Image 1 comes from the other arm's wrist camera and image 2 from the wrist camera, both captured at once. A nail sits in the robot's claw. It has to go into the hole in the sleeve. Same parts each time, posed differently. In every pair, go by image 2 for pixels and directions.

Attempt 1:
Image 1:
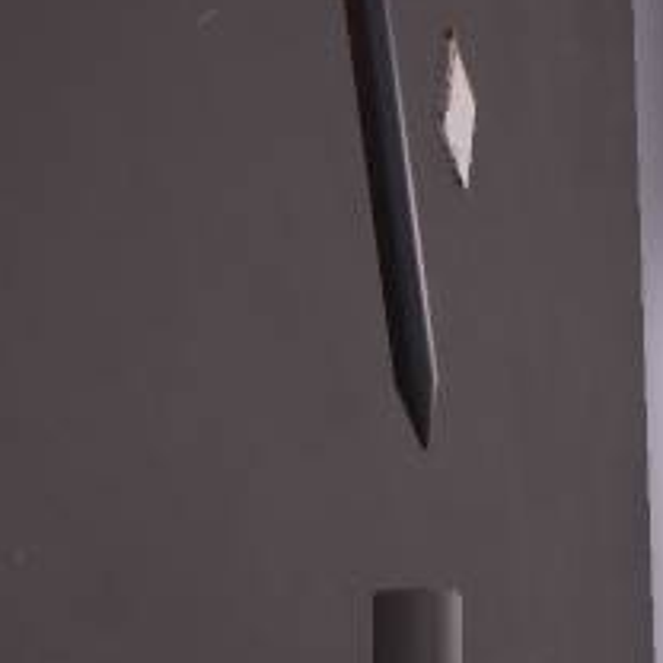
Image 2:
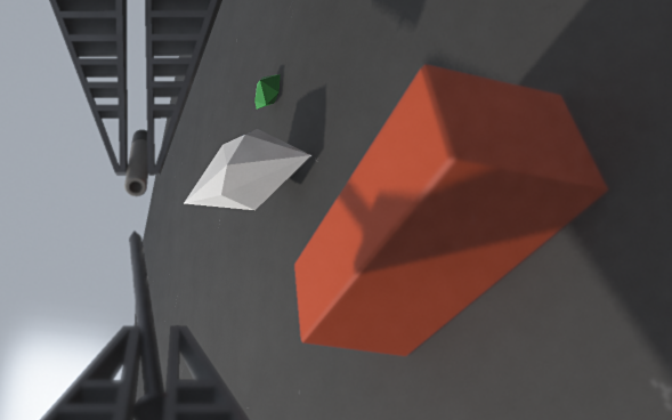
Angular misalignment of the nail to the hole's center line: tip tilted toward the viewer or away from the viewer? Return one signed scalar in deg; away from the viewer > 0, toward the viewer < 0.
9
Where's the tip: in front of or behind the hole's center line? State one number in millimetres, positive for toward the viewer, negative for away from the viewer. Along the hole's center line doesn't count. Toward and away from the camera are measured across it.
-7.4
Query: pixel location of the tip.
[134, 231]
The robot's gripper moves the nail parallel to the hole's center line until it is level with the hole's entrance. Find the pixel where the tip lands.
[137, 210]

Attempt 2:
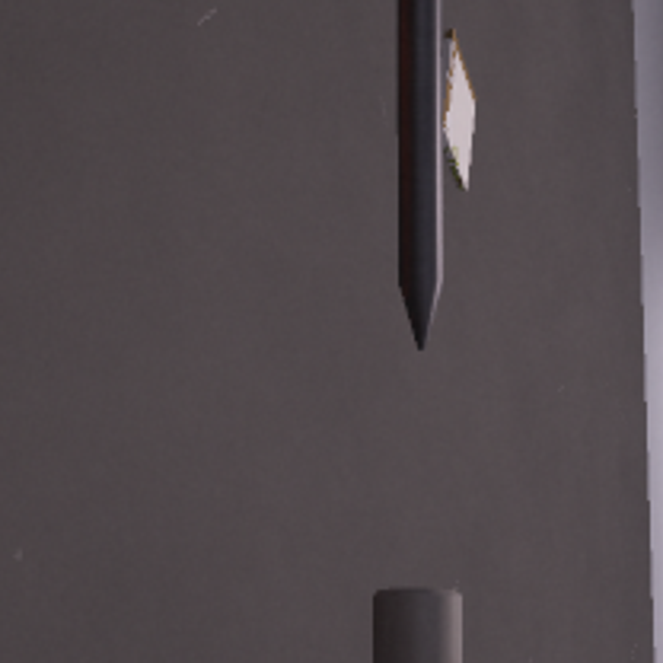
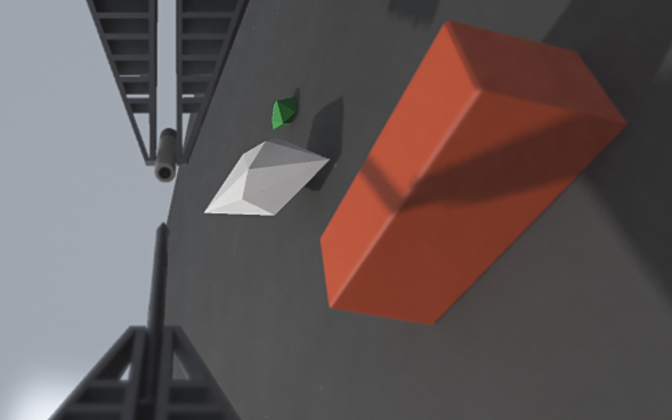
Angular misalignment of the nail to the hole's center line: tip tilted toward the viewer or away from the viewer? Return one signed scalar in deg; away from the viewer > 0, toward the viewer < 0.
-1
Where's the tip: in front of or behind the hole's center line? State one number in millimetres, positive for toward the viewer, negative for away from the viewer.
-6.8
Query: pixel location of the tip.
[163, 222]
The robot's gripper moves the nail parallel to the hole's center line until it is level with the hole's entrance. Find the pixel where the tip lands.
[166, 194]

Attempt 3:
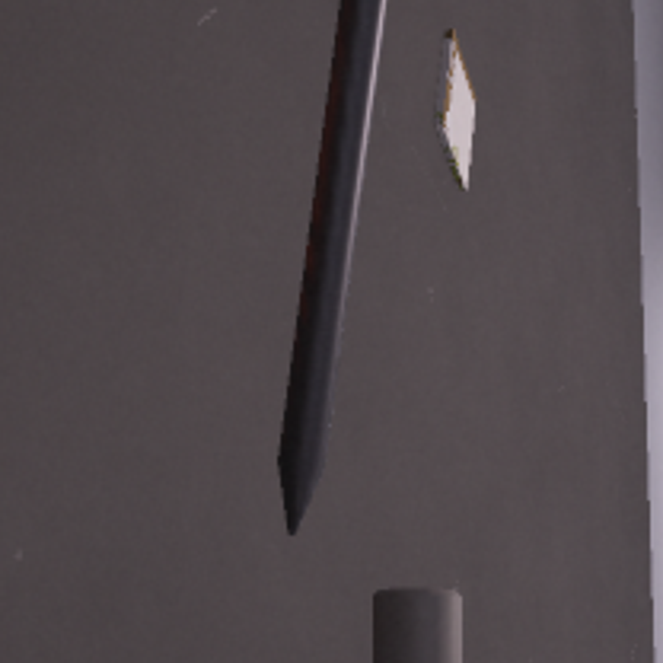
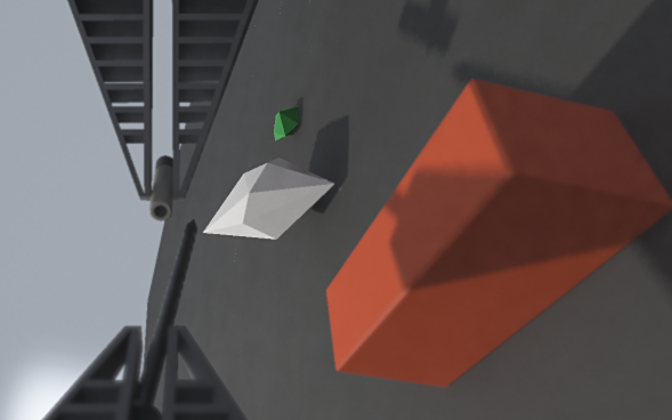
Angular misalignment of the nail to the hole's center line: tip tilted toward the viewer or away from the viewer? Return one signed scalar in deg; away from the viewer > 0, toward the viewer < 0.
-1
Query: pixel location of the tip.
[193, 219]
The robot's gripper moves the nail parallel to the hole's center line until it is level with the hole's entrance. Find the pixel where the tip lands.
[193, 212]
